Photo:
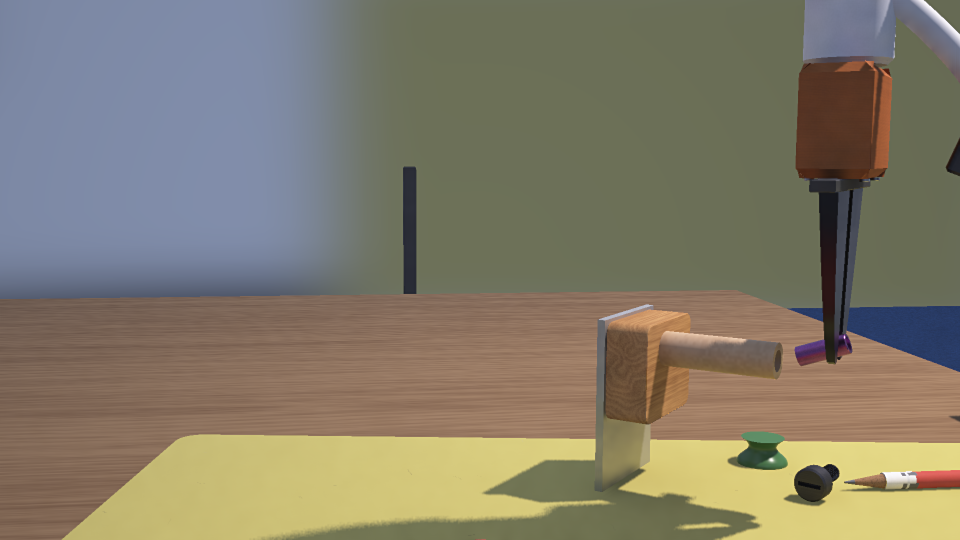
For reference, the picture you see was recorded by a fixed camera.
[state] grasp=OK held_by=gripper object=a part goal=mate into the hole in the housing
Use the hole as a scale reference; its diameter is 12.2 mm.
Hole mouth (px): (777, 361)
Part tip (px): (798, 356)
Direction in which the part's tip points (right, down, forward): [-0.81, 0.29, 0.52]
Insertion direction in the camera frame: [-0.84, -0.07, 0.53]
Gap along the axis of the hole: 11 mm
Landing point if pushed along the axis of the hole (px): (778, 354)
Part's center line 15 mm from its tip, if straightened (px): (827, 359)
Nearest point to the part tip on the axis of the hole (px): (798, 363)
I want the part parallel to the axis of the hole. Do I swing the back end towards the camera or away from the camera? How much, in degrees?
3° away
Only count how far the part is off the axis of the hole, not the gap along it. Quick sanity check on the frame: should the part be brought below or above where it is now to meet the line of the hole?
Below
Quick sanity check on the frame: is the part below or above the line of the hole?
Above
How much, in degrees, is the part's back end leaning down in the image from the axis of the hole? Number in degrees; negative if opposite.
-21
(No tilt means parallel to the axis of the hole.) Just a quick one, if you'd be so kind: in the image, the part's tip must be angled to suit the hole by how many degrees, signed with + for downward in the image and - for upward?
-21°
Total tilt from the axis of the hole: 21°
